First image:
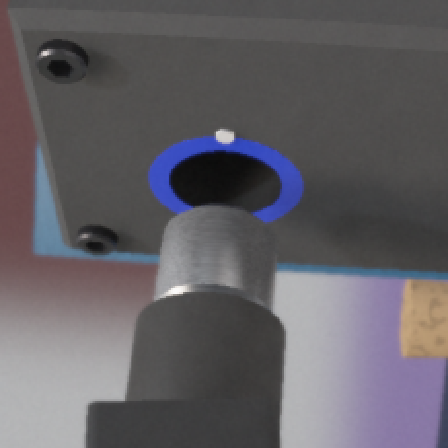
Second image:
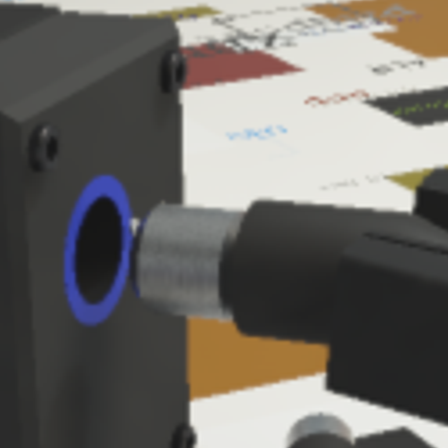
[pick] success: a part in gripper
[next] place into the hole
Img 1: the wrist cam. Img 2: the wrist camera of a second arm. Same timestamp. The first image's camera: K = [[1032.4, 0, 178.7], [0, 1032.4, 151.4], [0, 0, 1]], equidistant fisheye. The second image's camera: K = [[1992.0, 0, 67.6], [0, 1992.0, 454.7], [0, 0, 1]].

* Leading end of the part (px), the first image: (221, 227)
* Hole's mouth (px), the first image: (225, 184)
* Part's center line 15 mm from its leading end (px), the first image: (210, 340)
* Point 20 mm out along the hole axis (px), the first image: (211, 335)
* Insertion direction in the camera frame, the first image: [0.10, -0.80, 0.60]
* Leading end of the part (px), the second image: (143, 256)
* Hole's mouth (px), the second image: (98, 250)
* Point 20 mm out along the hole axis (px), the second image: (250, 269)
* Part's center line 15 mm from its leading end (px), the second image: (261, 268)
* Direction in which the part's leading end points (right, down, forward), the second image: [-0.91, -0.13, 0.39]
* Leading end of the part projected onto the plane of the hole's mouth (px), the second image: (98, 250)
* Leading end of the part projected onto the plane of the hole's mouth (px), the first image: (225, 185)
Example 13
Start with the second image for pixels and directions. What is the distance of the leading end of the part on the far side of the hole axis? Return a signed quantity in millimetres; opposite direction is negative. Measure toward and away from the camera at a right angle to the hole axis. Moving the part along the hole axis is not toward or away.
-0.1
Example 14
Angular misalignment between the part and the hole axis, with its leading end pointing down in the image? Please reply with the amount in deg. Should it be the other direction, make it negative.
1
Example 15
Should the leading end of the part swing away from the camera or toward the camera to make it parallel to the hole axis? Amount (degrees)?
Away, 3 degrees
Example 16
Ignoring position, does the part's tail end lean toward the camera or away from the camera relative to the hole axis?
Away
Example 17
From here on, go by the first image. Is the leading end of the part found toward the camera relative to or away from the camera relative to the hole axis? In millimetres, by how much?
Away, 0.1 mm
